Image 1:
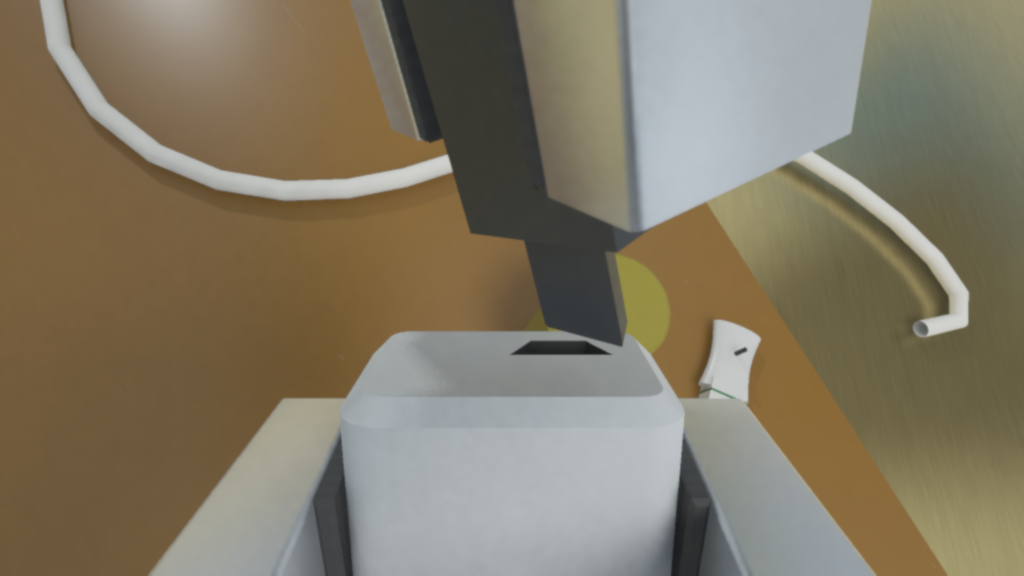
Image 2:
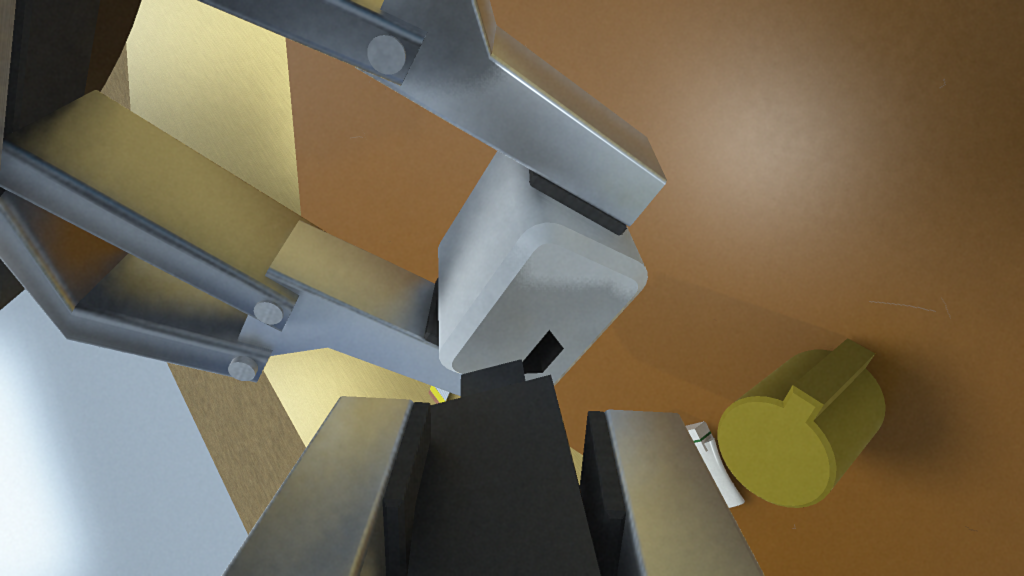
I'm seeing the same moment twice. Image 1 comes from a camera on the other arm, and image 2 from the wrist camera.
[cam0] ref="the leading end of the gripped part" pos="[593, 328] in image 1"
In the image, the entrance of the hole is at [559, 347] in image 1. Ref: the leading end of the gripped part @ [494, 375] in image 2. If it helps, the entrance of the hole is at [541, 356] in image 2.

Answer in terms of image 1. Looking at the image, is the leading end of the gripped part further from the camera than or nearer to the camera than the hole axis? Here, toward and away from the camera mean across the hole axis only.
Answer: nearer
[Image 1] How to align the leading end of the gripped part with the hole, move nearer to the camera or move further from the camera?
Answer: further
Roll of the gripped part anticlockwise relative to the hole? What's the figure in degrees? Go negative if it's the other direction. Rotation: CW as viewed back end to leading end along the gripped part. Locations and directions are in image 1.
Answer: -46
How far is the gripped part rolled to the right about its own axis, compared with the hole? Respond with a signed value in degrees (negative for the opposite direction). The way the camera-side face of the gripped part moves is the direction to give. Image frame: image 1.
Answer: -46
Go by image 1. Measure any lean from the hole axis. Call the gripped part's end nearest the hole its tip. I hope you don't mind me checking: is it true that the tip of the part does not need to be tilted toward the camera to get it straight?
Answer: No
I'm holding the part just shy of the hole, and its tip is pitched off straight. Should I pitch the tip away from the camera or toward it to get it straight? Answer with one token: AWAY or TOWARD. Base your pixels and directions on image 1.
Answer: TOWARD
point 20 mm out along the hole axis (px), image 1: [563, 161]
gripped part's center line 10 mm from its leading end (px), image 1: [572, 231]
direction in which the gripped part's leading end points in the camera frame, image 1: [0.24, 0.88, 0.42]
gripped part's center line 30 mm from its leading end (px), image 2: [506, 528]
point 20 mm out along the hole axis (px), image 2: [562, 466]
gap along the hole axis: 4.9 mm
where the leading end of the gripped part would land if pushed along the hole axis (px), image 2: [491, 352]
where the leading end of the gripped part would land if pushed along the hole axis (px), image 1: [591, 376]
